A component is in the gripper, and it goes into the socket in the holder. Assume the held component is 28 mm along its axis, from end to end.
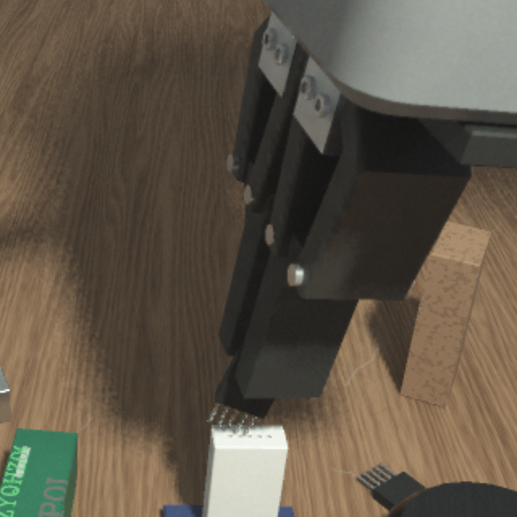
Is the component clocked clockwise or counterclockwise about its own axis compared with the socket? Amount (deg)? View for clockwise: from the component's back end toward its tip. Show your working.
Across its tip, its midline runs from (207, 420) to (247, 434)
Matched to the socket, that would run from (207, 422) to (247, 432)
So it's rolled about 6° clockwise
=> clockwise, 6°

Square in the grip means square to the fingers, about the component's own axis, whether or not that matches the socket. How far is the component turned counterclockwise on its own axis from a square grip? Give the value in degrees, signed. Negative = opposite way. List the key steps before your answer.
Across its tip, its midline runs from (207, 420) to (247, 434)
Square in the fingers, that would run from (208, 424) to (246, 430)
So it's rolled about 17° clockwise
=> -17

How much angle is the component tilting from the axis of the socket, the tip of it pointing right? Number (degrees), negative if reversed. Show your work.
Tip at (227, 427)
10 mm back along its center line: (242, 399)
If it were straight, that would be at (231, 396)
The difference has a component of 12.2 px right
At about 3.94 px/mm, that's 12.2 / 3.94 = 3.1 mm
Its back end leans asin(3.1 / 10) = 18° that way, so its tip points left
=> -18
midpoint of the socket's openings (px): (249, 435)
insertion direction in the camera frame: [-0.06, 0.88, 0.47]
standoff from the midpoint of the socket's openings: 2.5 mm
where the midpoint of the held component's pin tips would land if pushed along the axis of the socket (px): (226, 435)
